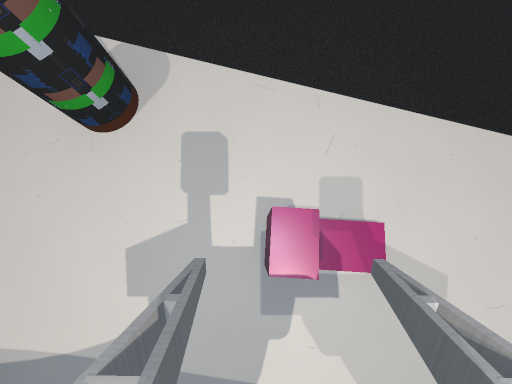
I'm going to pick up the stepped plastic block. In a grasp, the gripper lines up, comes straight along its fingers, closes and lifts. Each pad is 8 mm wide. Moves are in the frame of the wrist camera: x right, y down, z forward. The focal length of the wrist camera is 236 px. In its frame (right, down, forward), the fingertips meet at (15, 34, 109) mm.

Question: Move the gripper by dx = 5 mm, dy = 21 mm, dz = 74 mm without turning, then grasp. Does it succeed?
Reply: Yes

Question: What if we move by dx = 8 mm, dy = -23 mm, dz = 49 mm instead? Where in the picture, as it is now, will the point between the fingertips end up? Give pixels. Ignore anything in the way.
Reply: (290, 207)

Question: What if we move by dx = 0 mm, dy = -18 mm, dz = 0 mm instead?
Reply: (288, 226)

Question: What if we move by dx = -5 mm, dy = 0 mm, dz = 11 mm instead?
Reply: (275, 258)

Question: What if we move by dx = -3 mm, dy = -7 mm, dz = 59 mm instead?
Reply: (272, 229)

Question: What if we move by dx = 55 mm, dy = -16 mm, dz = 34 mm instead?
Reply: (370, 222)

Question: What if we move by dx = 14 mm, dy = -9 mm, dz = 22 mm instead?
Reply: (309, 237)

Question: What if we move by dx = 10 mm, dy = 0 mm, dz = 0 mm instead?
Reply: (310, 265)

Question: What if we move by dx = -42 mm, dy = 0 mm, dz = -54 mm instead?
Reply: (140, 338)
